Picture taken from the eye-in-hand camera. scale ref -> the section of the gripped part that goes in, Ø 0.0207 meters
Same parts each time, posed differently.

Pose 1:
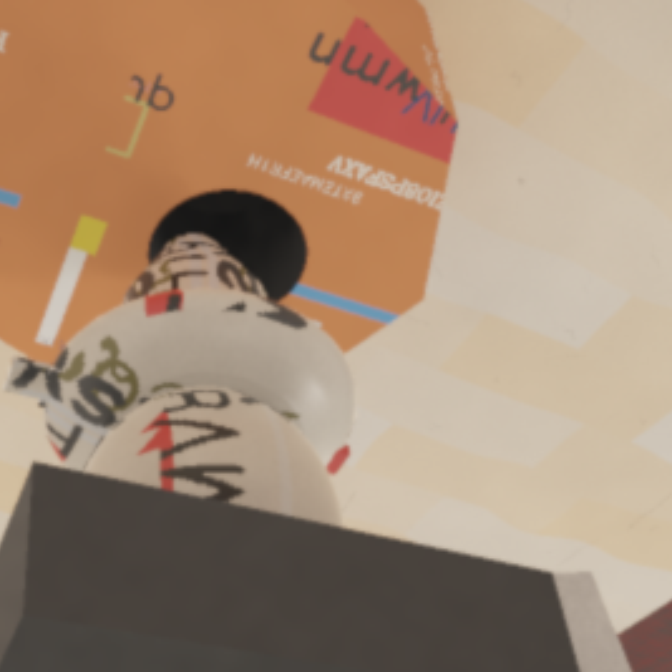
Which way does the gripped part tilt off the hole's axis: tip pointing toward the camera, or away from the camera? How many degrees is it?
0°
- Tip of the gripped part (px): x=192, y=258
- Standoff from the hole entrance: 0.3 mm

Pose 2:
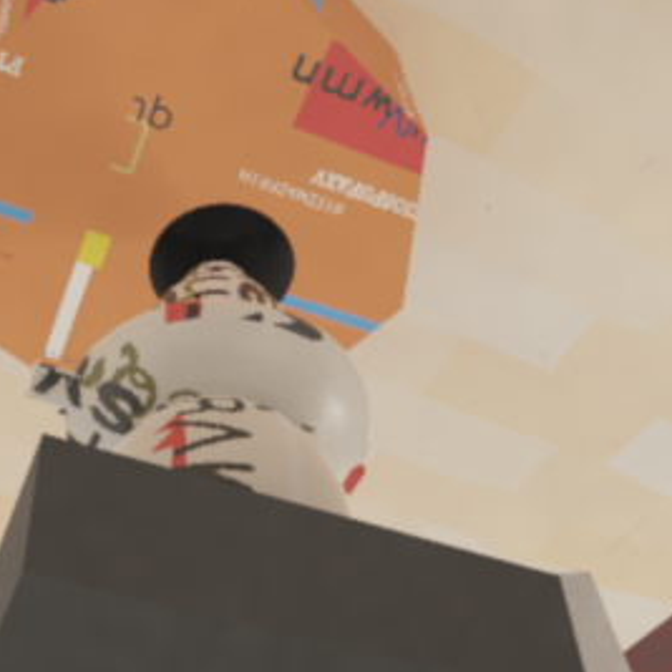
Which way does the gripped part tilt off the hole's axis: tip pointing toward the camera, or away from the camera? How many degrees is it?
Toward, 1°
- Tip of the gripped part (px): x=217, y=285
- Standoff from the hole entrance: 10.4 mm

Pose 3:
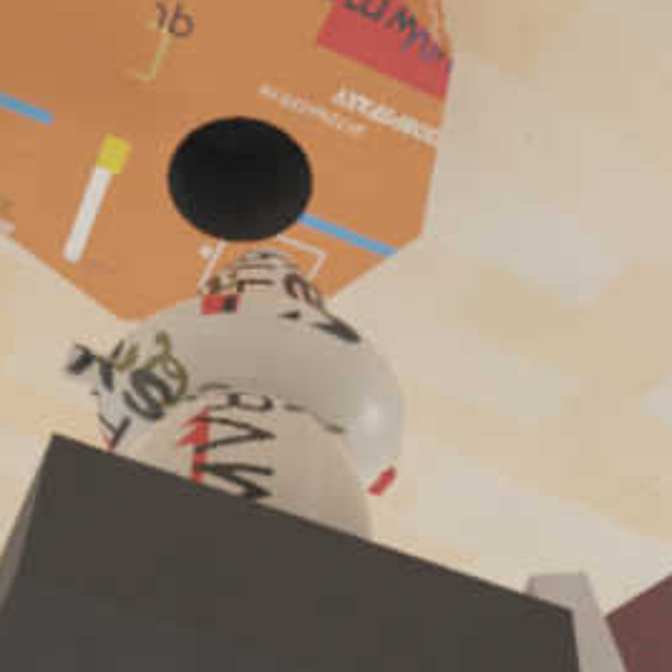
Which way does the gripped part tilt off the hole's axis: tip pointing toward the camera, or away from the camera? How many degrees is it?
Away, 2°
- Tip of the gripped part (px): x=266, y=270
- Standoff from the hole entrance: 21.0 mm

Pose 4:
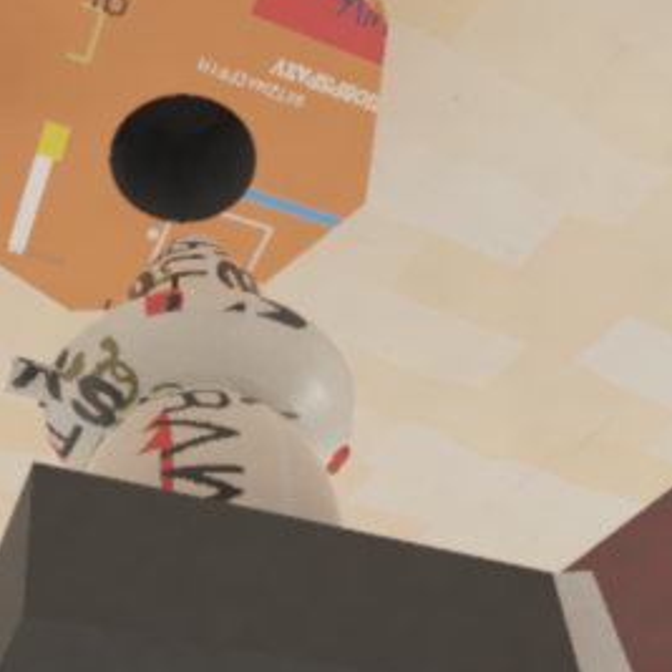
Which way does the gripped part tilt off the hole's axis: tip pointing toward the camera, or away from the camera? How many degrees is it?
0°
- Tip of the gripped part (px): x=192, y=258
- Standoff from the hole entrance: 23.3 mm

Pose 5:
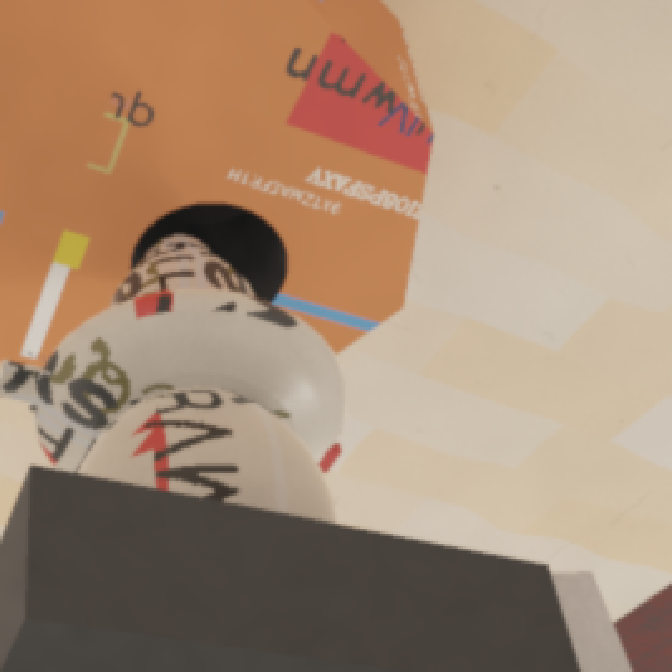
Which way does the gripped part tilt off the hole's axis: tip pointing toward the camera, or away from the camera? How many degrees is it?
0°
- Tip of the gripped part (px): x=178, y=259
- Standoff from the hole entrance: 0.3 mm

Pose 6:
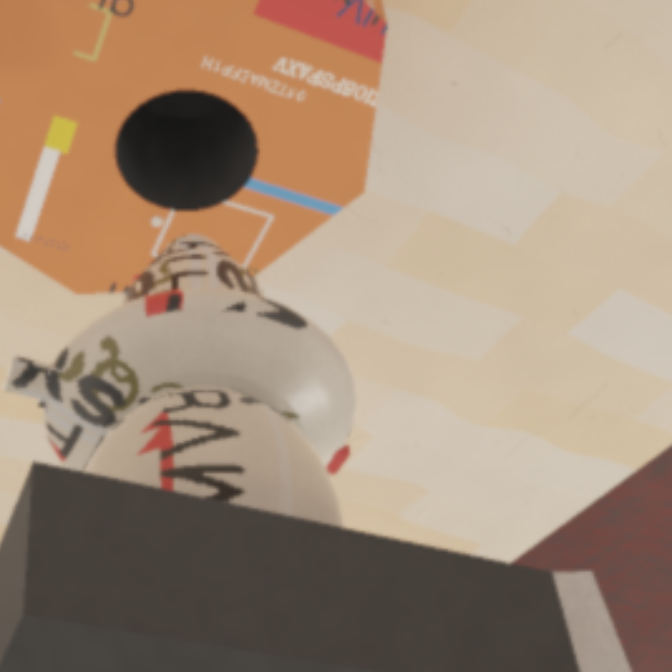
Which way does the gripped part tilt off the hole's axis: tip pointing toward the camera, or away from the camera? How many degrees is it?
Away, 3°
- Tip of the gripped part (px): x=192, y=258
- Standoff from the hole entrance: 28.3 mm
